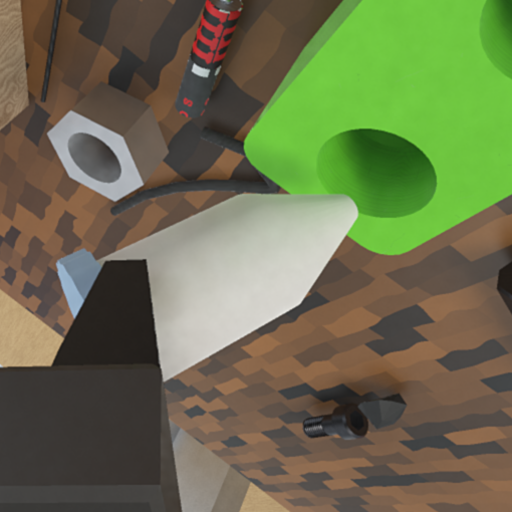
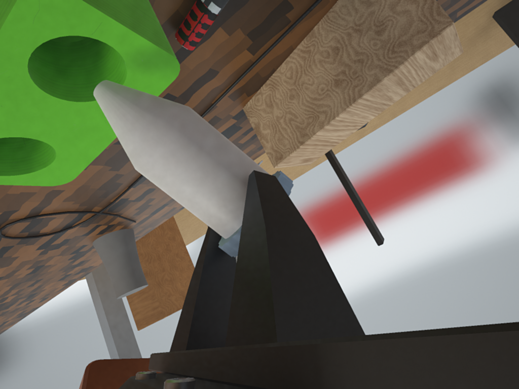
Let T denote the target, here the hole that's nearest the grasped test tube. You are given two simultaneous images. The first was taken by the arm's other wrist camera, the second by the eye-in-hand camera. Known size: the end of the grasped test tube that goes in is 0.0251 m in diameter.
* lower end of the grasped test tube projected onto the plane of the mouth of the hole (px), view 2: (92, 65)
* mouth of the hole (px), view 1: (373, 175)
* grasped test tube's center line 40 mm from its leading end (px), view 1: (192, 287)
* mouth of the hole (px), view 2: (82, 72)
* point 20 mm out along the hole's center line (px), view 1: (349, 238)
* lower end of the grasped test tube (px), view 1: (347, 207)
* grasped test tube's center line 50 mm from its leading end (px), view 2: (233, 195)
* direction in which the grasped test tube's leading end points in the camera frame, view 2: [-0.76, -0.63, -0.14]
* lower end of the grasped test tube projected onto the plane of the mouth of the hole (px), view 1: (357, 181)

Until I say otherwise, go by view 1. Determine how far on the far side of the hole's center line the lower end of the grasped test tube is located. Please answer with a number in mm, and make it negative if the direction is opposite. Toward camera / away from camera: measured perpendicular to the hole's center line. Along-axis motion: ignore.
3.2

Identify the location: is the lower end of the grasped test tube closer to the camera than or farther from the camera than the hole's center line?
farther
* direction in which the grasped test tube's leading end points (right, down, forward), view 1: [0.87, -0.37, 0.33]
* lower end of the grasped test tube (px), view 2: (101, 88)

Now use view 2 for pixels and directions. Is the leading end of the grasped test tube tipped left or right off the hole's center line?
left

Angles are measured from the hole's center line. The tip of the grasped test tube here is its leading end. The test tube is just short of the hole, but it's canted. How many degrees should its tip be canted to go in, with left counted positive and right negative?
-30.3°

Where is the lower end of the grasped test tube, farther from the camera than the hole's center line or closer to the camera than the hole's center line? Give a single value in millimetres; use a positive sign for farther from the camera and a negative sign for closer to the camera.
-2.2
